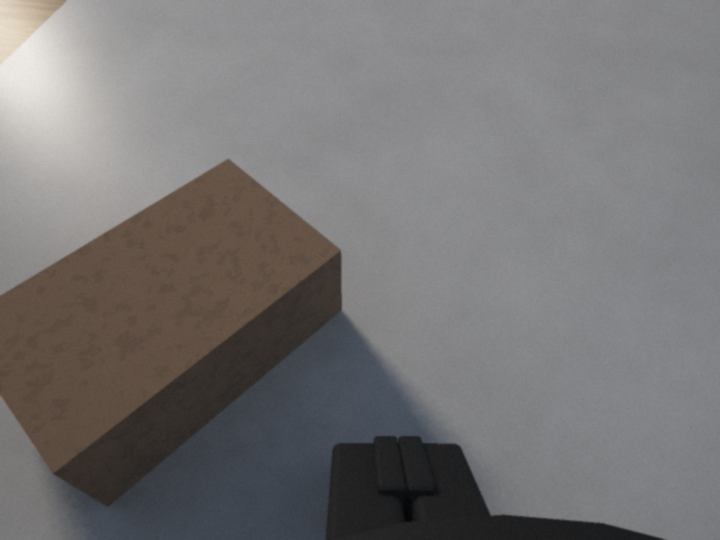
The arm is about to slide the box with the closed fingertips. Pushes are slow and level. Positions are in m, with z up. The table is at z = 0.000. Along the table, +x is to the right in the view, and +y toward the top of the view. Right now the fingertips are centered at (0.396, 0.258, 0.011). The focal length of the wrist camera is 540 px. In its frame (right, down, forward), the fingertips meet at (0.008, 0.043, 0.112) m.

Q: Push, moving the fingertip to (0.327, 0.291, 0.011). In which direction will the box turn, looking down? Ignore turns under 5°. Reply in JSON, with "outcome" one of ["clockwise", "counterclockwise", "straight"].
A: {"outcome": "clockwise"}
